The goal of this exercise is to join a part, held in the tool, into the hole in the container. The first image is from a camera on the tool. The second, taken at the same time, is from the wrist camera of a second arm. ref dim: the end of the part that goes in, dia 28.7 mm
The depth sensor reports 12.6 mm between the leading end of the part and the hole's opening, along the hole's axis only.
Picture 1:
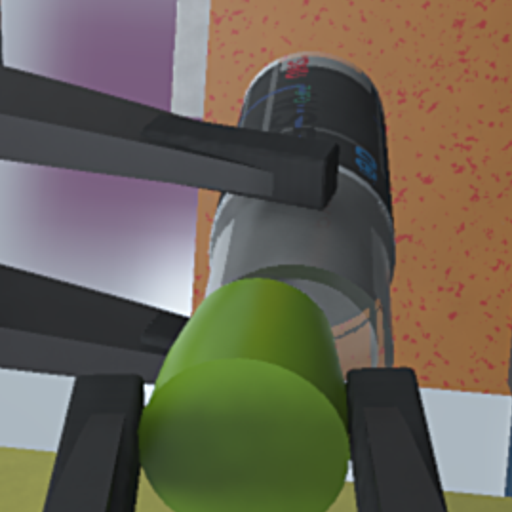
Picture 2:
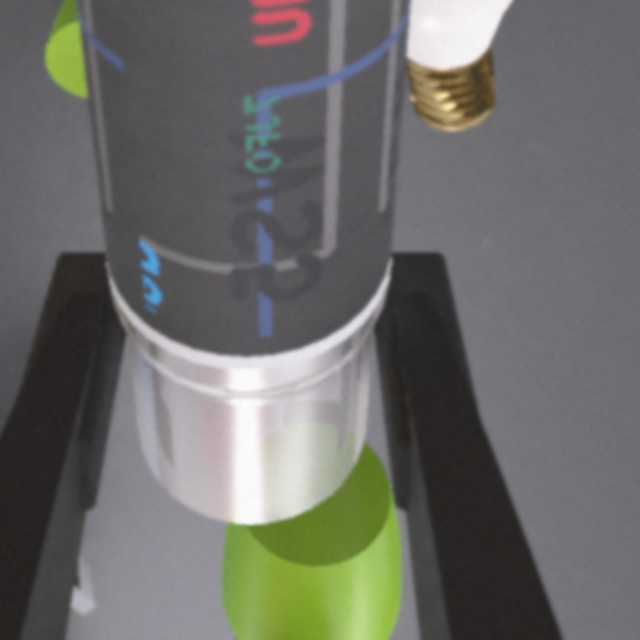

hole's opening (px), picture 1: (294, 353)
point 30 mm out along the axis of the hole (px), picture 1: (285, 465)
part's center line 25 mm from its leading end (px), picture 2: (311, 577)
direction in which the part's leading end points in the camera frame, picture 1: [0.10, -0.29, 0.95]
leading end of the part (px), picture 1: (261, 343)
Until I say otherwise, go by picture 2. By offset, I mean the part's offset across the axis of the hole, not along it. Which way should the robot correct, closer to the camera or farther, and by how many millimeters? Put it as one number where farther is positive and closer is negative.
+5.1 mm
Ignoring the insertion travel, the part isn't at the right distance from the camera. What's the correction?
Move it farther from the camera.
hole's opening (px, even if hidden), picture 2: (252, 413)
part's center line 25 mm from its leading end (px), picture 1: (244, 441)
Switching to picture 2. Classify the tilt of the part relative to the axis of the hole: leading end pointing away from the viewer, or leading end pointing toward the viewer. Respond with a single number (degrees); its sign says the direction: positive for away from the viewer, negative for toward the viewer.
1.4
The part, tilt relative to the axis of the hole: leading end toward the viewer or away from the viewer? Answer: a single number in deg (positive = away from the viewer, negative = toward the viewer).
1.4
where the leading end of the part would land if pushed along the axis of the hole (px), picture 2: (315, 444)
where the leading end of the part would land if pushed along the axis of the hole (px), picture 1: (266, 302)
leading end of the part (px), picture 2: (314, 490)
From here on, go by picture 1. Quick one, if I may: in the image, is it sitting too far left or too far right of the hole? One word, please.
left
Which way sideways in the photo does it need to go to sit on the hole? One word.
right
